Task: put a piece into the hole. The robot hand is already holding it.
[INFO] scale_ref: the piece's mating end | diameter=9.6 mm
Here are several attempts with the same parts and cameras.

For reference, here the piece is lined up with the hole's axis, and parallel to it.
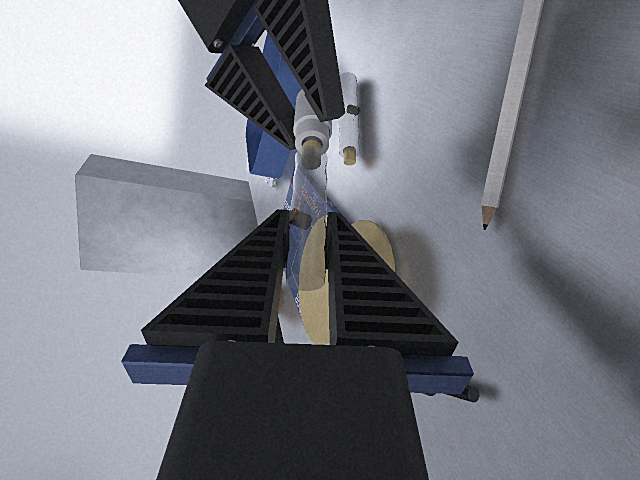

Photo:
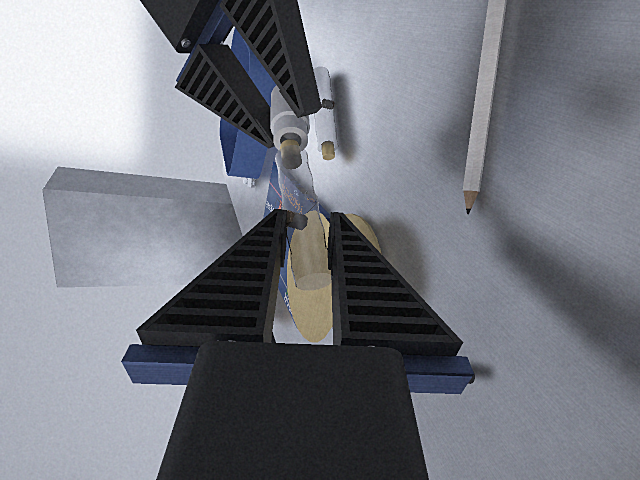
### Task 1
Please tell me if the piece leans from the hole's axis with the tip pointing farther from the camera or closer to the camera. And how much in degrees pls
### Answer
Closer, 0.3 deg

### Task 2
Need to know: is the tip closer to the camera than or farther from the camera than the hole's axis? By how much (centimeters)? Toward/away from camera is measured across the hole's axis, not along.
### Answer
Farther, 0.13 cm
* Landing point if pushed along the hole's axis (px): [289, 143]

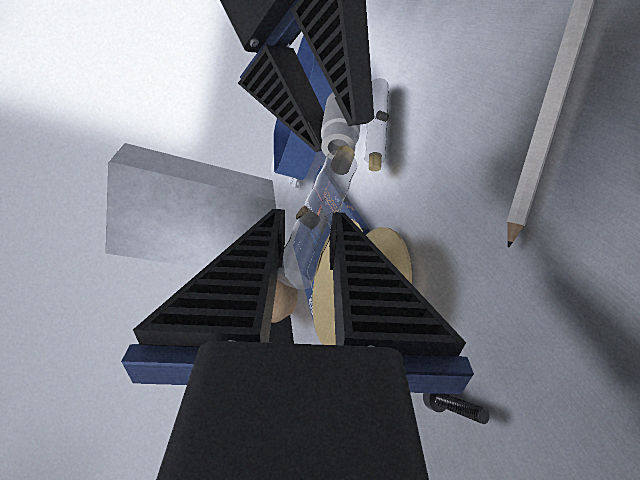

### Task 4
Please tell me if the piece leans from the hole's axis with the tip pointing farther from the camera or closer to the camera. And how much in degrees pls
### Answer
Farther, 0.6 deg

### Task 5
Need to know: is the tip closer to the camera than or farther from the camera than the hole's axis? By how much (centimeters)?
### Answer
Farther, 0.05 cm
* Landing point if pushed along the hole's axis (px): [346, 149]

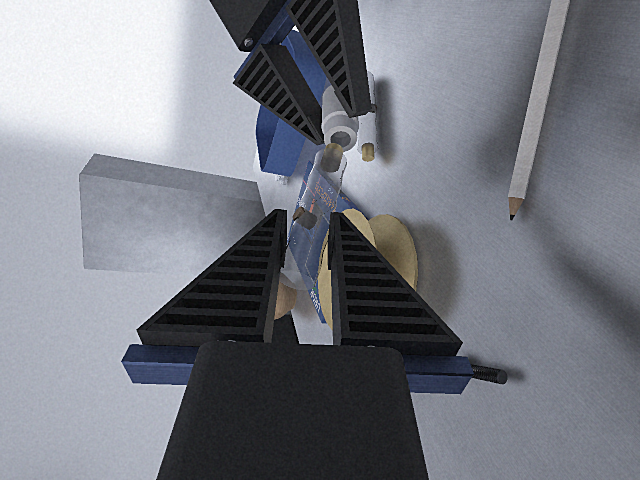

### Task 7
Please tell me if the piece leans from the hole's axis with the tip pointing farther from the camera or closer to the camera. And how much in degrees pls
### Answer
Farther, 1.7 deg

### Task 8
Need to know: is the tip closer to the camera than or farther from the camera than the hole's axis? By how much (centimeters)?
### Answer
Closer, 0.21 cm
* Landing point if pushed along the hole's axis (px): [334, 136]

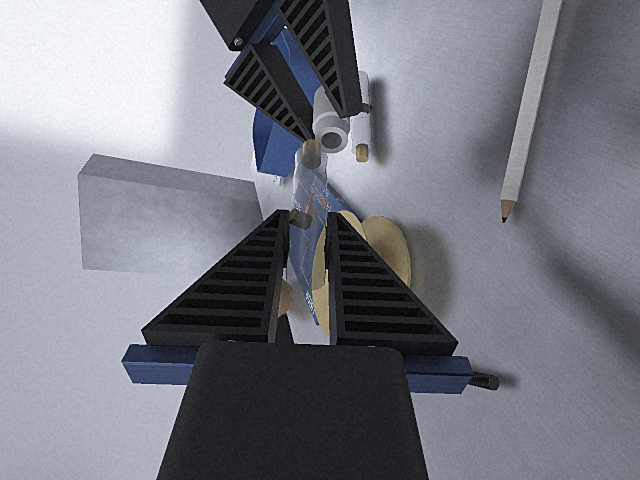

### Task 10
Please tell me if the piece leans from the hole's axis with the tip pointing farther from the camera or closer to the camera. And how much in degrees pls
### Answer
Closer, 0.5 deg

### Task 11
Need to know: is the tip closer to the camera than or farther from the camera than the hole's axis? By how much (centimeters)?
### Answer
Closer, 0.16 cm
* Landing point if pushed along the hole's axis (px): [312, 137]
